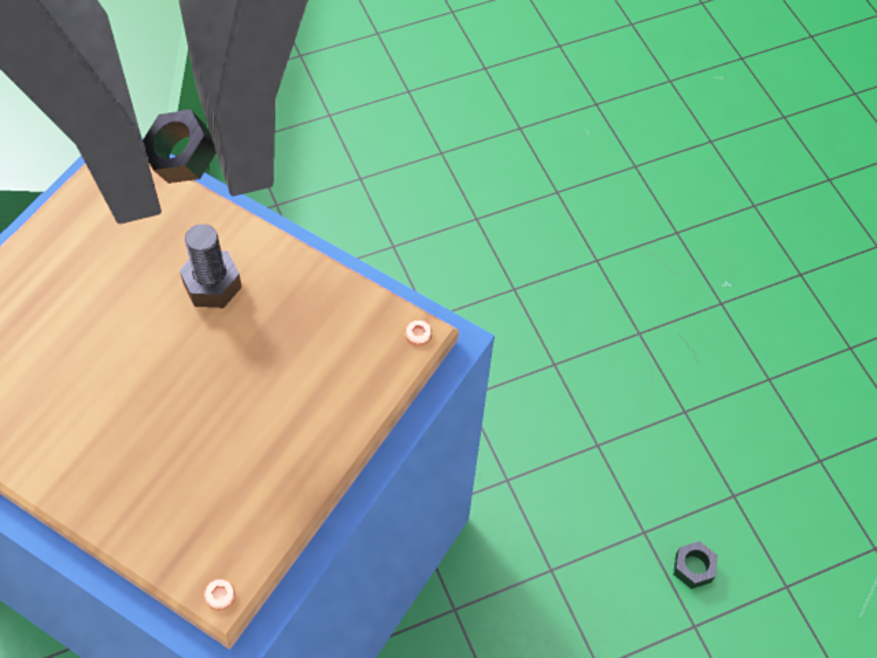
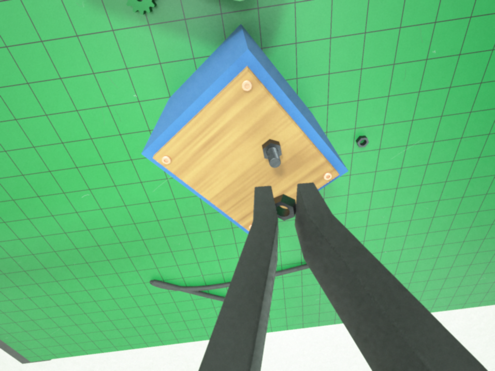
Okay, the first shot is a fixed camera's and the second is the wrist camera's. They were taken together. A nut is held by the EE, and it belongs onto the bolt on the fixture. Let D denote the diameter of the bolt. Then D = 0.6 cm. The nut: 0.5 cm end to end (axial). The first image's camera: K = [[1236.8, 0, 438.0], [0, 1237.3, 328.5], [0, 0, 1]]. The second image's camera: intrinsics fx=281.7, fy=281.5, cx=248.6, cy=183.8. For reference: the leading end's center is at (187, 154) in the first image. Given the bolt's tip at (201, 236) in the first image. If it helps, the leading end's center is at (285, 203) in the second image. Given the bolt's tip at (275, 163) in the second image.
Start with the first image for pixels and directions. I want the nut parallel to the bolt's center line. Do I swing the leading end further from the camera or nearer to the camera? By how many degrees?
nearer, 5°
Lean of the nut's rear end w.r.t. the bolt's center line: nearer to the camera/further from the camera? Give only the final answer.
nearer
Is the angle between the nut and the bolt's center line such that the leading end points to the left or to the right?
right
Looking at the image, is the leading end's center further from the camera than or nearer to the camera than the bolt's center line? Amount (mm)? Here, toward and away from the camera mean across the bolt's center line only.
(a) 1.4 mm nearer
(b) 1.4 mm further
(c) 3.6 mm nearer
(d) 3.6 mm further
c
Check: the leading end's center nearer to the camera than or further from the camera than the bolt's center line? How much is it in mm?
nearer, 3.6 mm
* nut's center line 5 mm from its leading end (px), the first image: (171, 139)
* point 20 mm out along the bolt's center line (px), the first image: (184, 165)
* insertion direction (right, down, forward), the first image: [-0.03, 0.51, 0.86]
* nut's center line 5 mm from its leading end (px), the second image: (282, 211)
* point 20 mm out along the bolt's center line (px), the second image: (281, 186)
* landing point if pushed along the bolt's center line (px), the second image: (276, 169)
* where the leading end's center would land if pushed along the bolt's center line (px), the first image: (209, 252)
